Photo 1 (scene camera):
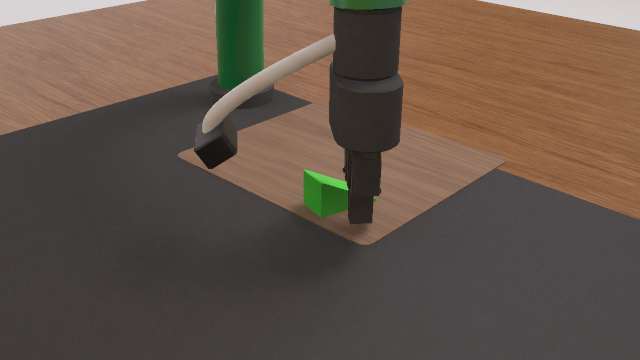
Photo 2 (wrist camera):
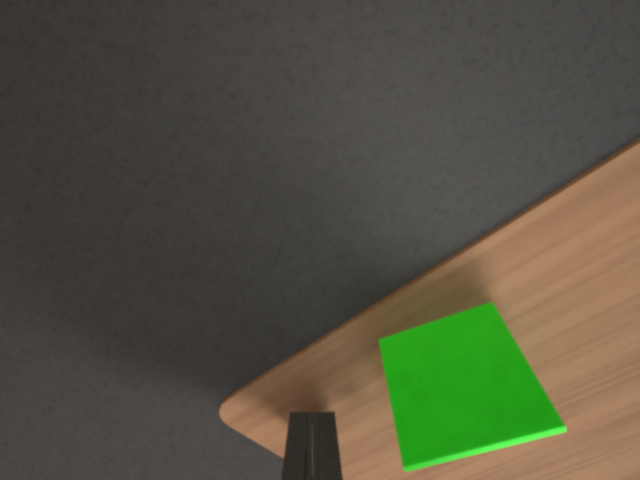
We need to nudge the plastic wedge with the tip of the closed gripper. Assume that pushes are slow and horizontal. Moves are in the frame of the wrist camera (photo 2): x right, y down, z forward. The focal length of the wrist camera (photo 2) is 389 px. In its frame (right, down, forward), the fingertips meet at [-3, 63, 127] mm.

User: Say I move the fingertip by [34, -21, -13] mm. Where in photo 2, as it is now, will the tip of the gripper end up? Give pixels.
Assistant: [426, 380]

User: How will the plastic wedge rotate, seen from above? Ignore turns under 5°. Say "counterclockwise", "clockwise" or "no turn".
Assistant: clockwise
